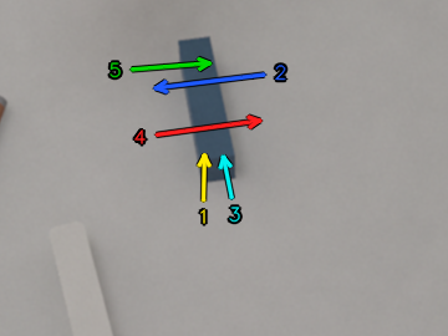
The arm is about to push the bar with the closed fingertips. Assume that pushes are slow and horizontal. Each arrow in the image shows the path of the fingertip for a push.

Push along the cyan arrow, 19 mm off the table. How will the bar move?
It slides along with almost no turn.
